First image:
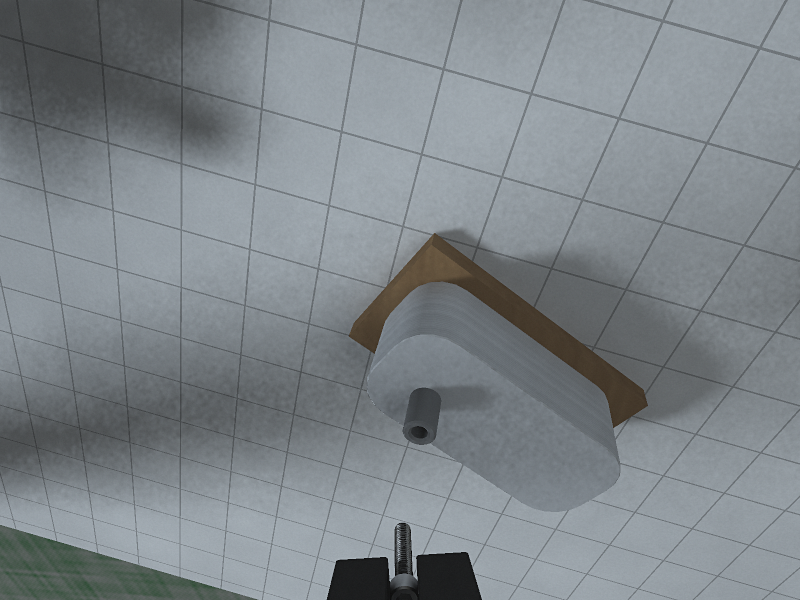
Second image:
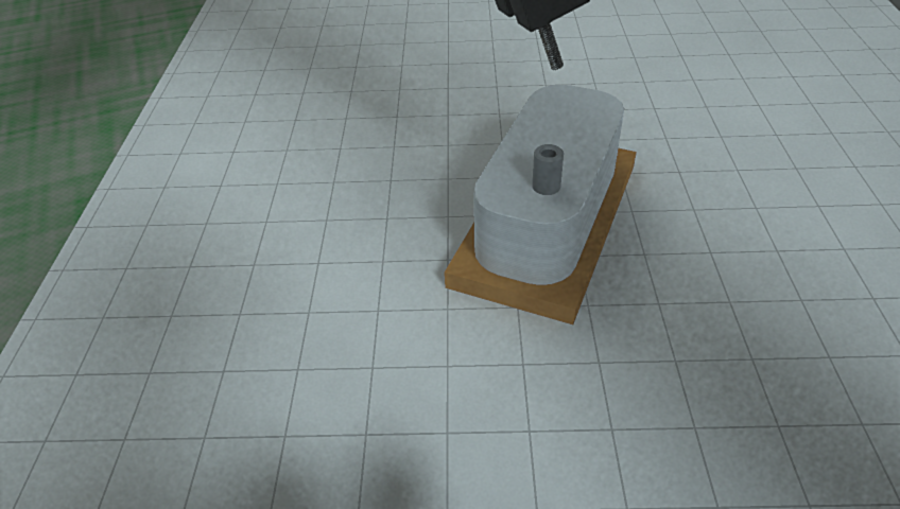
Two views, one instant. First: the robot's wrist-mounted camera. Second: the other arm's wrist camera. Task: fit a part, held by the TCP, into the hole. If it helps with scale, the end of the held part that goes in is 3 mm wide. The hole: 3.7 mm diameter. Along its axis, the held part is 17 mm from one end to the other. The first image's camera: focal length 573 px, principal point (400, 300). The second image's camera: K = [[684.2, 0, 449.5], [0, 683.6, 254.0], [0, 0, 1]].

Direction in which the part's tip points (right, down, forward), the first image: [-0.01, -0.26, 0.97]
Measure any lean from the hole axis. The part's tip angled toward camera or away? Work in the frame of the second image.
toward
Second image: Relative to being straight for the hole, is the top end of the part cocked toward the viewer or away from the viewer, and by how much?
Away from the viewer, 2°
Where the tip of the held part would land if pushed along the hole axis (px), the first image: (419, 435)
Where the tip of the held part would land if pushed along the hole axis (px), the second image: (550, 151)
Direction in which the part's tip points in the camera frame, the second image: [0.38, 0.72, 0.58]
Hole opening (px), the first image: (419, 434)
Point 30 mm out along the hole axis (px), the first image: (395, 563)
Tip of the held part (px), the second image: (557, 67)
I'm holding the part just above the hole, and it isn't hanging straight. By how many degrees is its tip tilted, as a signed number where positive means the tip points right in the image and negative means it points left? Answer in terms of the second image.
21°
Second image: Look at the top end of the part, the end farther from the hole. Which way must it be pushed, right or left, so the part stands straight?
Right
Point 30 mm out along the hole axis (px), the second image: (557, 37)
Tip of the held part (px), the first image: (402, 529)
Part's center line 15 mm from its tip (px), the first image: (404, 590)
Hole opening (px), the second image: (549, 151)
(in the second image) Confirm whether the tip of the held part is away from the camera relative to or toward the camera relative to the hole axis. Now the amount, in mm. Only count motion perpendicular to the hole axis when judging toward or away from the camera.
Away, 0.3 mm
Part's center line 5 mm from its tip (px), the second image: (551, 46)
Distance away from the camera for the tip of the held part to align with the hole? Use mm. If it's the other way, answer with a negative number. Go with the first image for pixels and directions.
-0.5
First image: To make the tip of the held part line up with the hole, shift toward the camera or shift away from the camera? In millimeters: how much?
Toward, 0.5 mm
